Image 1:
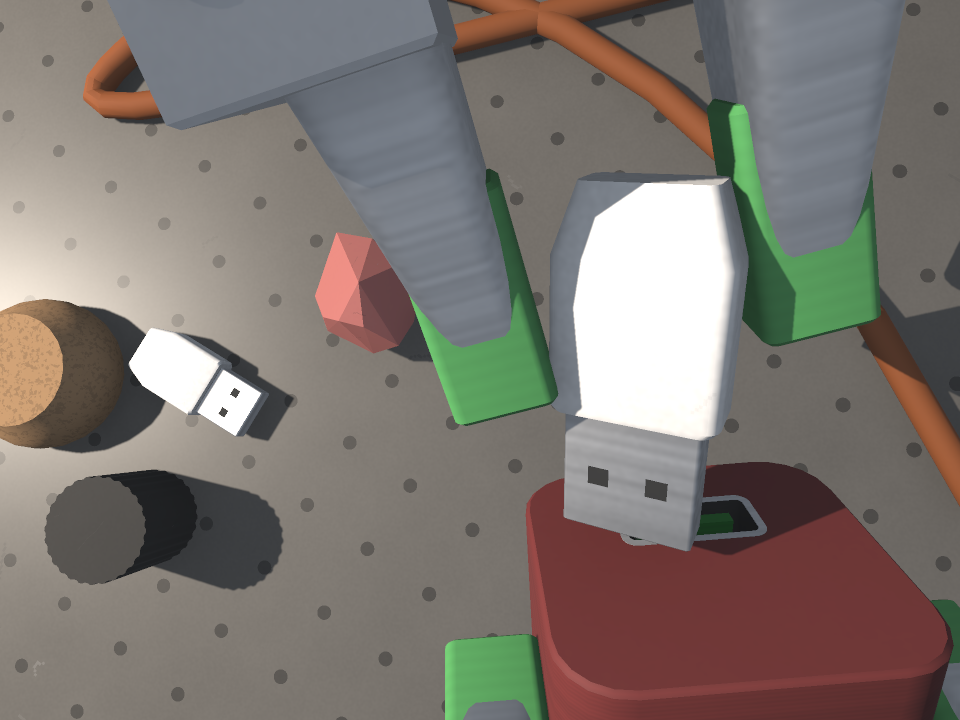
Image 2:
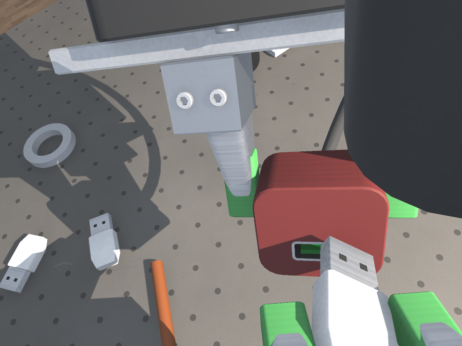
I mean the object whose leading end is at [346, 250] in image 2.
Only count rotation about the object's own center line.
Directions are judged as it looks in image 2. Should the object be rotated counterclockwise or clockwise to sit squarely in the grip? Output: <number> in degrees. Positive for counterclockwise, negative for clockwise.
26.3

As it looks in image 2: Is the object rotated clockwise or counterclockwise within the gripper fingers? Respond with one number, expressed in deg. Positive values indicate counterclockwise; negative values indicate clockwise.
-26.3

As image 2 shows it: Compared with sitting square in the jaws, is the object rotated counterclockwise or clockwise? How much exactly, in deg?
clockwise, 26.3°

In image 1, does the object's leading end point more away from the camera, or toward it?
away
